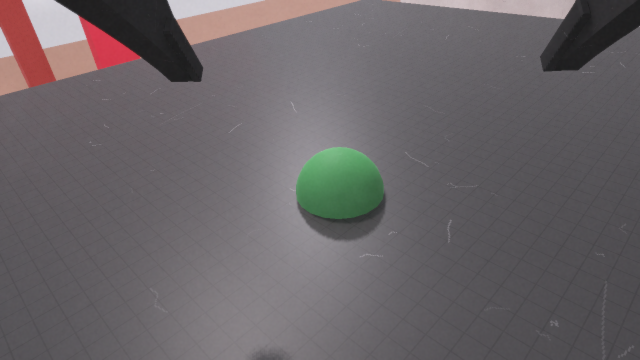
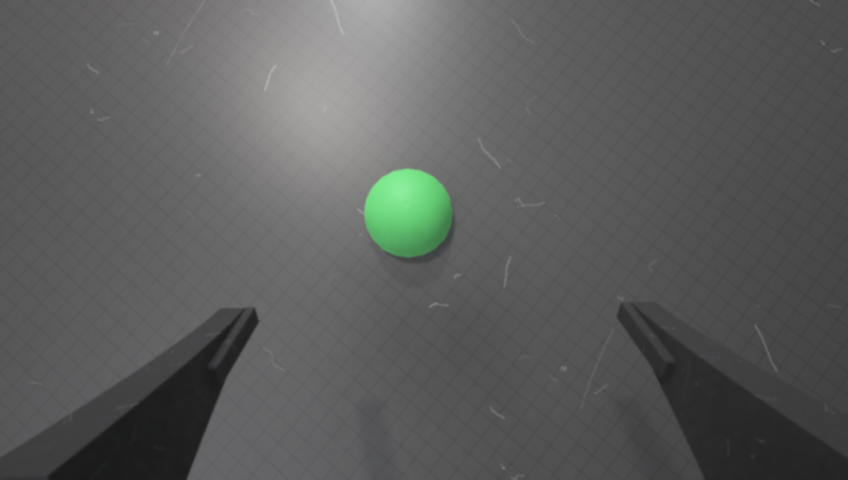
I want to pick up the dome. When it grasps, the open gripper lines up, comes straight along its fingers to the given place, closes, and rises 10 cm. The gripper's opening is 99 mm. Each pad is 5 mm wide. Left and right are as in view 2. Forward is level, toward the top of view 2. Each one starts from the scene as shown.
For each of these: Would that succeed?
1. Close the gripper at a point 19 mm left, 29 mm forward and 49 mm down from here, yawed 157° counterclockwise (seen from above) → No.
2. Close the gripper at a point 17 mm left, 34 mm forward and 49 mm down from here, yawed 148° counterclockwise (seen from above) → No.
